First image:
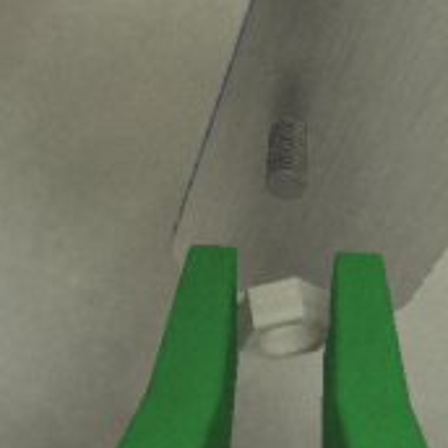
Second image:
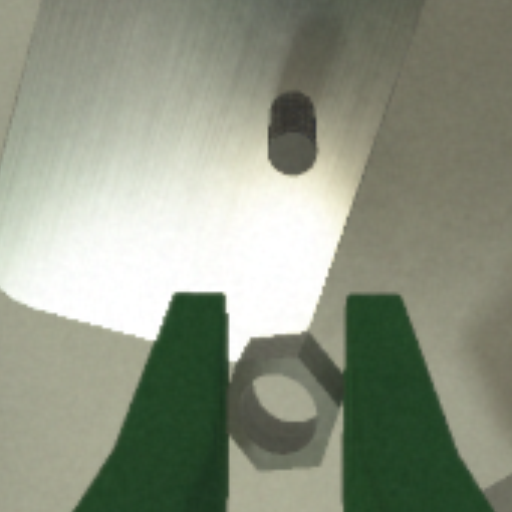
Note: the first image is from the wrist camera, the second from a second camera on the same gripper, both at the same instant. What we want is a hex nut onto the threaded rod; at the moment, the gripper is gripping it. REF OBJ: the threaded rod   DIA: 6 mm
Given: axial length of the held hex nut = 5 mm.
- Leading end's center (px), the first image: (280, 300)
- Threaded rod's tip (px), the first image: (285, 186)
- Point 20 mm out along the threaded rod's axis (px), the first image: (279, 295)
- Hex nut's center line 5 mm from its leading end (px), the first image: (287, 339)
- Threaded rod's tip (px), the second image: (292, 153)
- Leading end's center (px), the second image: (290, 384)
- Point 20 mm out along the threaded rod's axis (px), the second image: (292, 248)
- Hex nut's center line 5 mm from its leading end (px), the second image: (278, 413)
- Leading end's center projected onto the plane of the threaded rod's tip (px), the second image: (290, 223)
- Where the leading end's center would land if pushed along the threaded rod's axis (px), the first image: (288, 138)

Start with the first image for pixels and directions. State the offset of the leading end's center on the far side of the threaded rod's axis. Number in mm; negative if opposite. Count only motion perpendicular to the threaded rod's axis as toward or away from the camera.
-8.9

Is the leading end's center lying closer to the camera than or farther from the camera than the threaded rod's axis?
Closer

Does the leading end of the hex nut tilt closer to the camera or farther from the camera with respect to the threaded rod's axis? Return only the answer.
Closer

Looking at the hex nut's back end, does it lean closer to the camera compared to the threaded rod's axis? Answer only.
No
